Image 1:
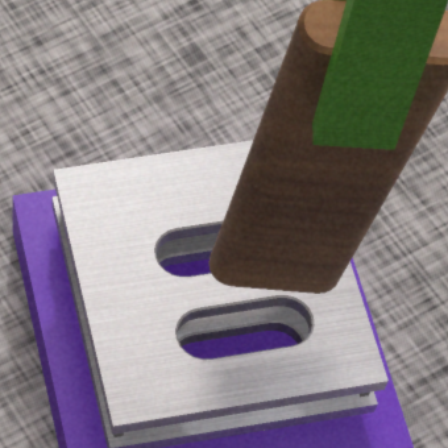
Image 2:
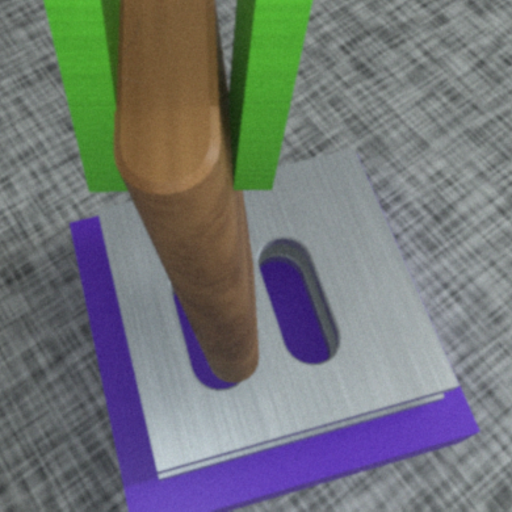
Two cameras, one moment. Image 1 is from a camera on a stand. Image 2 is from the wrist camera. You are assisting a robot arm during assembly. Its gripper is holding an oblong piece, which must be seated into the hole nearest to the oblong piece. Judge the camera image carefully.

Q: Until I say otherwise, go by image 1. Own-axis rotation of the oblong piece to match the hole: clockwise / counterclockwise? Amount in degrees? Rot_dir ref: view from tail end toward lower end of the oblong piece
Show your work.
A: Across its lower end, its midline runs from (212, 264) to (334, 274)
Matched to the hole, that would run from (214, 278) to (333, 260)
So it's rolled about 14° clockwise
=> 14° counterclockwise
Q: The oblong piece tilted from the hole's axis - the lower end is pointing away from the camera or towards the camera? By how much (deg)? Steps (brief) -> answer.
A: If it were straight, the oblong piece would be seen about 33° from end-on
It's seen about 27° from end-on
Its tail end leans 33 - 27 = 6° towards the camera, so its lower end points away from the camera
=> 6° away
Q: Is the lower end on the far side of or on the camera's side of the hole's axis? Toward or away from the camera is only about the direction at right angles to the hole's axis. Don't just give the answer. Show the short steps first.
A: Image 1: lower end at (273, 269), hole at (245, 327)
Image 2: lower end at (231, 312), hole at (208, 321)
Let g be the gap along the axis, d the offset away from image 1's camera, and s the offset to the right in image 1
s ≈ 4.0 mm
In image 1 it looks 19.3 mm out along the axis: 0.51 g + 0.86 d - 0.01 s = 19.3
In image 2 it looks 6.8 mm across the axis (right is positive): 0.99 d - 0.12 s = 6.8
Solving: g = 25.5 mm, d = 7.4 mm
=> far side
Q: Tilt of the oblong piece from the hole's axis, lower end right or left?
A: left
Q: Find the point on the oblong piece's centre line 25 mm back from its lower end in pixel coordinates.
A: (290, 234)
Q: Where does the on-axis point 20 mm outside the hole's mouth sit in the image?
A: (253, 295)
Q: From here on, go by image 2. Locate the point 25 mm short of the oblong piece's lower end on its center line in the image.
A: (225, 287)
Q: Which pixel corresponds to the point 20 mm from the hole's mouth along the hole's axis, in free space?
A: (209, 300)
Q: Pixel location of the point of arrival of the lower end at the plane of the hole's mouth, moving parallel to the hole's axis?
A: (227, 337)
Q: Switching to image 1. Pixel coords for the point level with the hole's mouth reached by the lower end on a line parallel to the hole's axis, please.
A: (262, 311)
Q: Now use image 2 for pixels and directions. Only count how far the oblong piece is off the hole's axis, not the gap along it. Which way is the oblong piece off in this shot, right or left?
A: It's off to the right.
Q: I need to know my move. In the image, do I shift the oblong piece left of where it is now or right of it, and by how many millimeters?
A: Left of it, 7.0 mm
